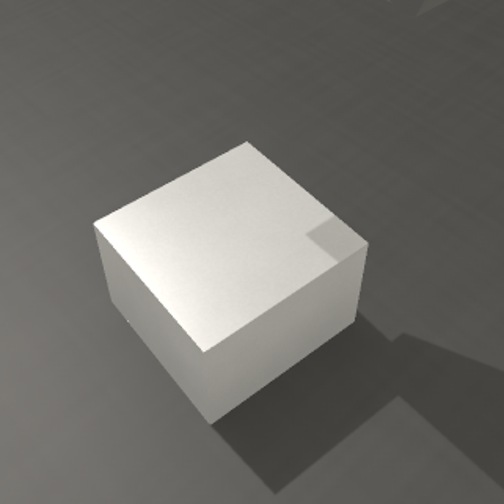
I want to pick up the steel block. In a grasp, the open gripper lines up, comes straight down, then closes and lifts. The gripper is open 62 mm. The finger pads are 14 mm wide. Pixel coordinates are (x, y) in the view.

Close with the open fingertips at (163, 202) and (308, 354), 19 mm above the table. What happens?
It's held firmly, and lifts cleanly.
